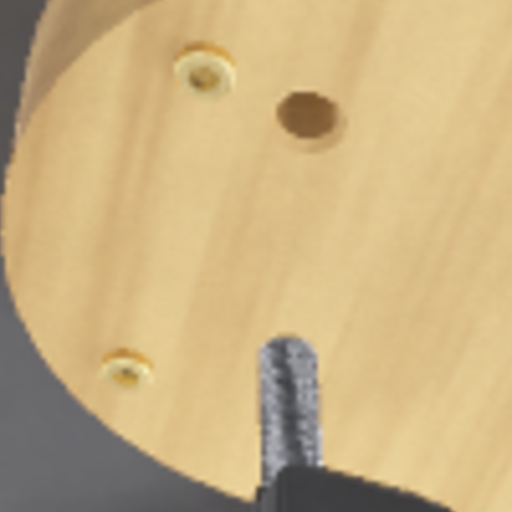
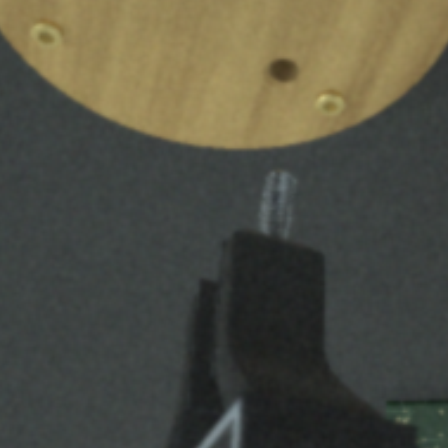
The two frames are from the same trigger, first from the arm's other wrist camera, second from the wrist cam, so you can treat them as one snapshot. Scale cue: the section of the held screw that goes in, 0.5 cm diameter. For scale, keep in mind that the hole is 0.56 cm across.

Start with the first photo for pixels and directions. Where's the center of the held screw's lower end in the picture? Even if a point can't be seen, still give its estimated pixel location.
[287, 353]
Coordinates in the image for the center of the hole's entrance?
[306, 122]
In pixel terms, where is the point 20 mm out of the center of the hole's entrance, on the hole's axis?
[296, 285]
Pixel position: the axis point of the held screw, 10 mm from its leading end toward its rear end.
[291, 447]
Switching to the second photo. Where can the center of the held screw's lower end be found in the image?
[281, 180]
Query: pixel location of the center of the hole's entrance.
[283, 74]
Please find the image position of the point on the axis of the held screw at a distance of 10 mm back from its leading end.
[273, 227]
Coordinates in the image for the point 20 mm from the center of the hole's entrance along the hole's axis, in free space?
[279, 156]
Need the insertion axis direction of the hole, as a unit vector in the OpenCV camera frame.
[0.01, -0.83, 0.56]
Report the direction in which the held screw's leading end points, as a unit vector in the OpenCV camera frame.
[0.09, -0.83, 0.55]
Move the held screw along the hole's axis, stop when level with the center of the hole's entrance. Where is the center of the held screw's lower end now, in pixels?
[286, 68]
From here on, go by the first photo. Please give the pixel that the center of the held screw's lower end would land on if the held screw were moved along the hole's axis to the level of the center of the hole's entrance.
[301, 133]
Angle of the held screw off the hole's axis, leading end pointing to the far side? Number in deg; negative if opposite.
1
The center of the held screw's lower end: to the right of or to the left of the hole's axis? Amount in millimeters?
left, 0.4 mm
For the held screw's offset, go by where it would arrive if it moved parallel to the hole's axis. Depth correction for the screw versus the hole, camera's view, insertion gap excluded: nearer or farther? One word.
nearer
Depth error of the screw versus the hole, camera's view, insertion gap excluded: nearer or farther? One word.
farther
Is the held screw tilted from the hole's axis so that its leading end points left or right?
left
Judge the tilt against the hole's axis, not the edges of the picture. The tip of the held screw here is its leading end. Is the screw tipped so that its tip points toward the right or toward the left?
Its tip points toward the left.
